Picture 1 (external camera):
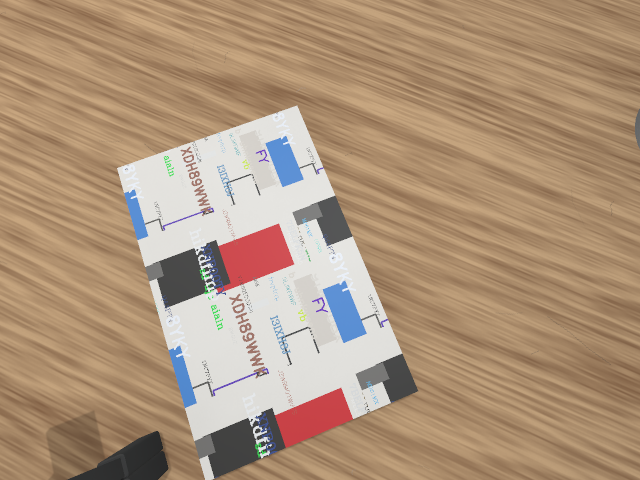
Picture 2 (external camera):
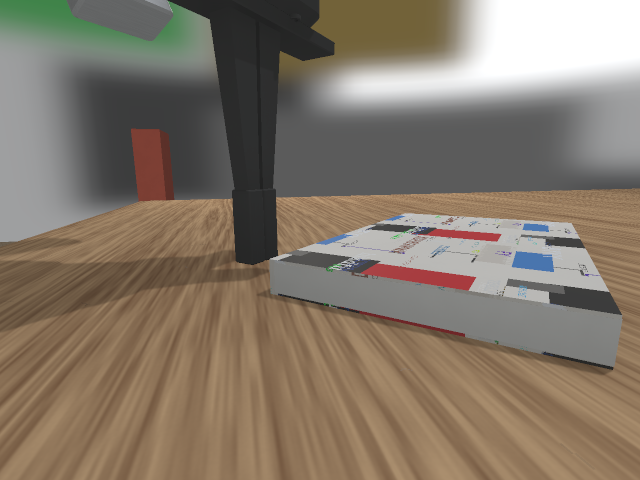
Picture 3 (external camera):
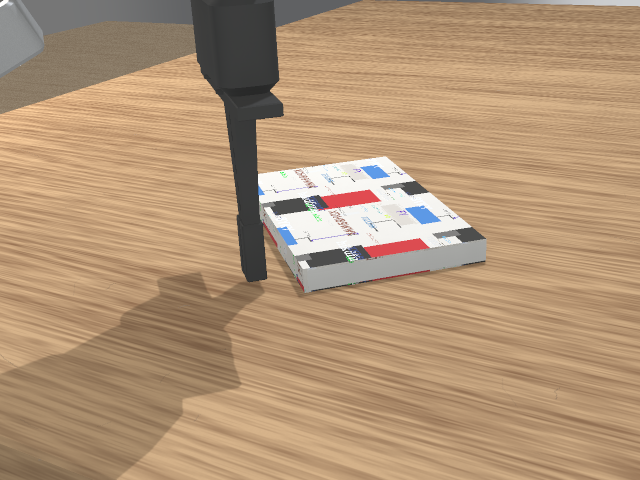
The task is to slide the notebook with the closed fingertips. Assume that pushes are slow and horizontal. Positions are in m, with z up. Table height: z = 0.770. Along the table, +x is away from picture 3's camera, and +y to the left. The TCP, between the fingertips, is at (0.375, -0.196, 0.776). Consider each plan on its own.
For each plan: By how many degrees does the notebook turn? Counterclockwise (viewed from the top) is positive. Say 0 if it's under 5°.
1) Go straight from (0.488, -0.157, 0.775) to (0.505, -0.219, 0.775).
-19
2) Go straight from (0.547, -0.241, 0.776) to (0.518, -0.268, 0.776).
-12
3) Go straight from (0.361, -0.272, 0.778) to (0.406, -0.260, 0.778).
0
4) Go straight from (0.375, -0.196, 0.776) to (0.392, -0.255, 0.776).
21
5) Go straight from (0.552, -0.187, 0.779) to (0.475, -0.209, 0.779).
11
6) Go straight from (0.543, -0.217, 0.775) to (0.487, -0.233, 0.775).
0
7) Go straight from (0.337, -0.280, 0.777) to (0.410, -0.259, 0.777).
0
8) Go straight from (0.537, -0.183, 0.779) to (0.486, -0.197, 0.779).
10
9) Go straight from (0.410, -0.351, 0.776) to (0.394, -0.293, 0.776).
-12
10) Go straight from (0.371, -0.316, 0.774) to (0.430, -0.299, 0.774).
16
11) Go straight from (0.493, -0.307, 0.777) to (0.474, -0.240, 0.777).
20
